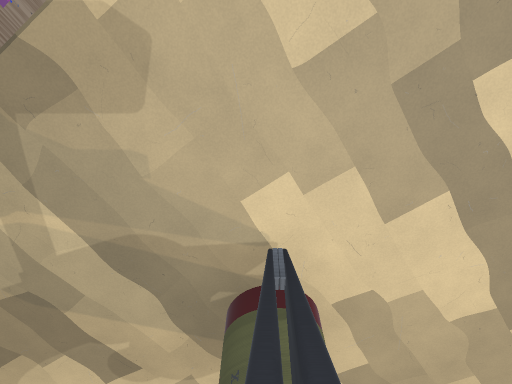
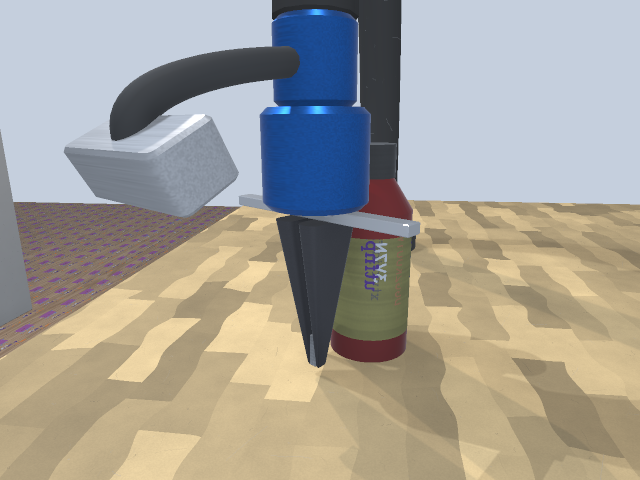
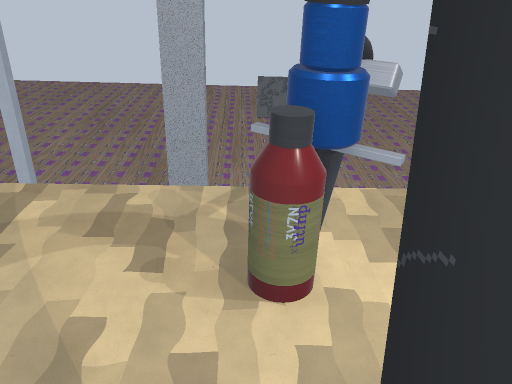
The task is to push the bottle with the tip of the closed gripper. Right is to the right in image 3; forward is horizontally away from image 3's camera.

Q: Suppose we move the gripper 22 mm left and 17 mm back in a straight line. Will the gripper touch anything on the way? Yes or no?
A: Yes
